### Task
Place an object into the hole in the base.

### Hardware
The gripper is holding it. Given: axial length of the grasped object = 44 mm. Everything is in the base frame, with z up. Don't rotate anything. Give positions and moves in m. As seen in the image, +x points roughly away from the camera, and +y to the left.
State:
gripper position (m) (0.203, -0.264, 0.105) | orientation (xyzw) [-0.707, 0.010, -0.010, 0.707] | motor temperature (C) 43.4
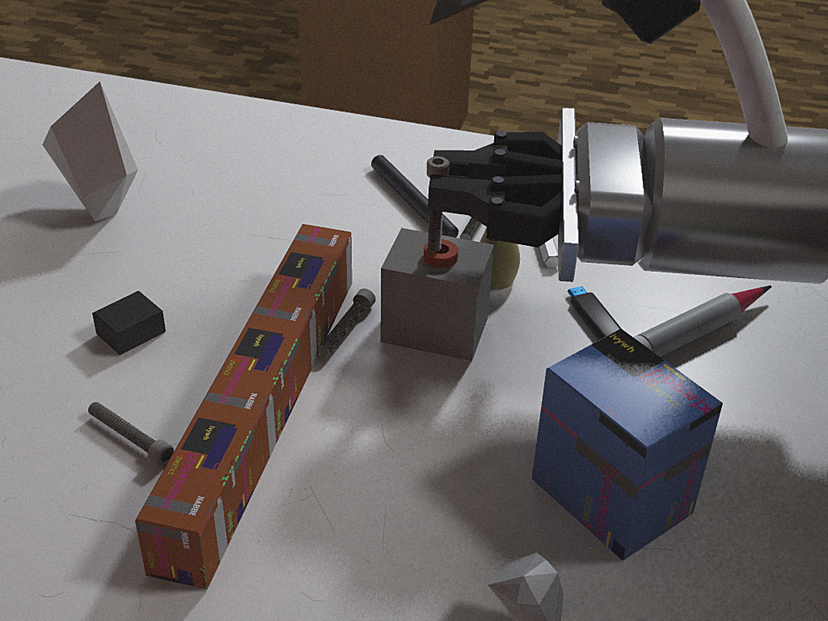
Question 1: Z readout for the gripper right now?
0.105 m
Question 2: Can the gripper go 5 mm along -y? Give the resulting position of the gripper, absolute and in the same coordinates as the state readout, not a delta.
(0.203, -0.269, 0.105)
